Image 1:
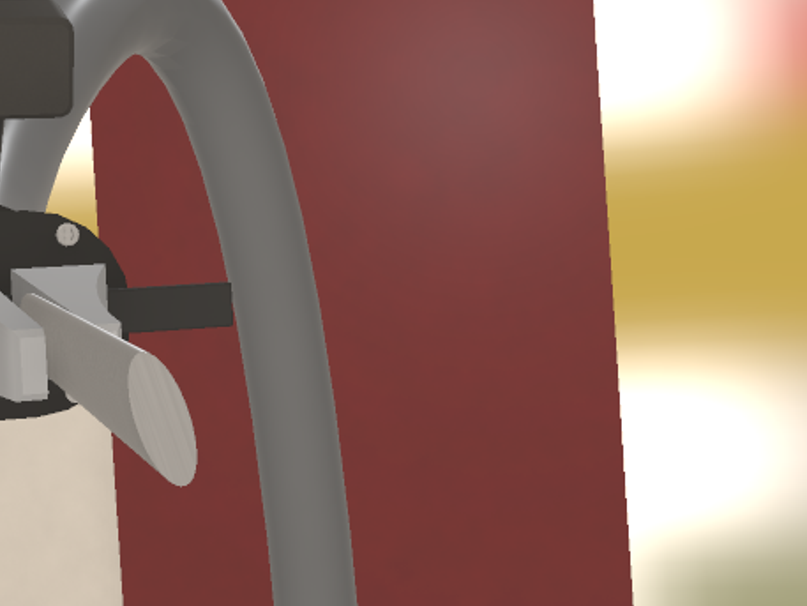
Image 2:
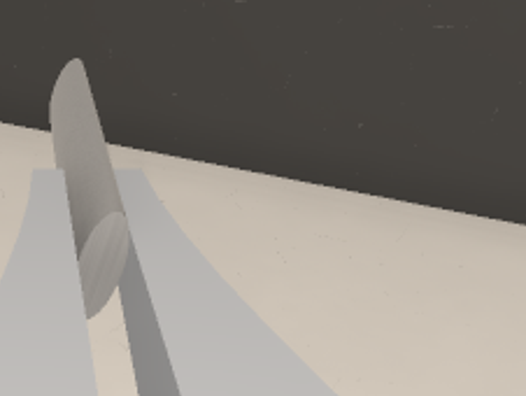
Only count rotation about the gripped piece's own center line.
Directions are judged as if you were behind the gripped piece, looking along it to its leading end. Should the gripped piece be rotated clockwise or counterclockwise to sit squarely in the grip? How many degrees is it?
17° counterclockwise
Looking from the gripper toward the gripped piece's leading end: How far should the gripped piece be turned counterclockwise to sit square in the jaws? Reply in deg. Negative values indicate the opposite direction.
17
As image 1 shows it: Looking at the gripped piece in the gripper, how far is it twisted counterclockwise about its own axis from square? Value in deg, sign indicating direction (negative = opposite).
17
